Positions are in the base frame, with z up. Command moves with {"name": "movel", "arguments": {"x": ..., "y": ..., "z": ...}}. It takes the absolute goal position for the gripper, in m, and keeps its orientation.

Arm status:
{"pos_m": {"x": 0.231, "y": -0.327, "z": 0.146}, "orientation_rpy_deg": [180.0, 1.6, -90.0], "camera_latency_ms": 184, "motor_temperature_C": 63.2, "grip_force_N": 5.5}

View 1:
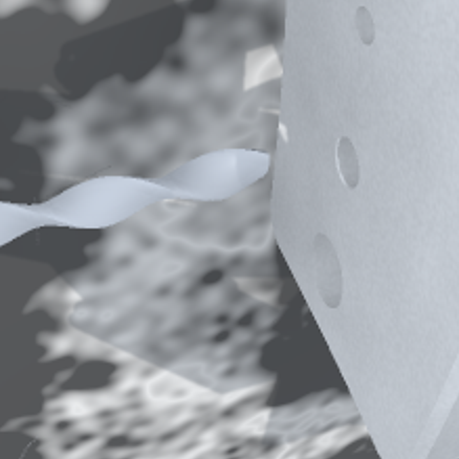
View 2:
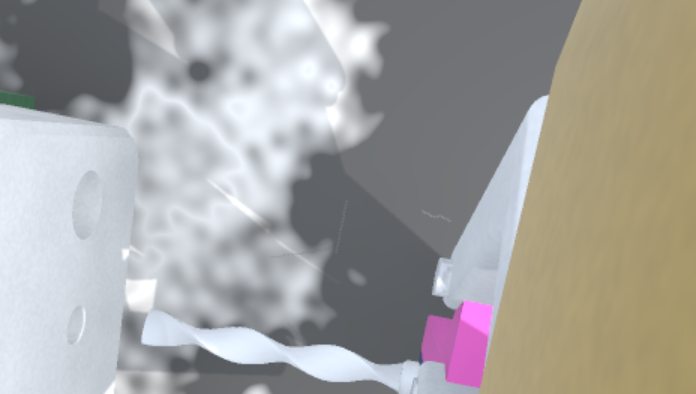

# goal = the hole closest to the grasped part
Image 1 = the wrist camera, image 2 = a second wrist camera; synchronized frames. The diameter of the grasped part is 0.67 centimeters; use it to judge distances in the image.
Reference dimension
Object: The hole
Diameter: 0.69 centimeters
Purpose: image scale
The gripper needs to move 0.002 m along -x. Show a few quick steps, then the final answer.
Now at {"x": 0.231, "y": -0.327, "z": 0.146}
Move by {"x": -0.002, "y": 0.000, "z": 0.000}
x: 0.231 - 0.002 = 0.229
y: -0.327 + 0.000 = -0.327
z: 0.146 + 0.000 = 0.146
Answer: {"name": "movel", "arguments": {"x": 0.229, "y": -0.327, "z": 0.146}}
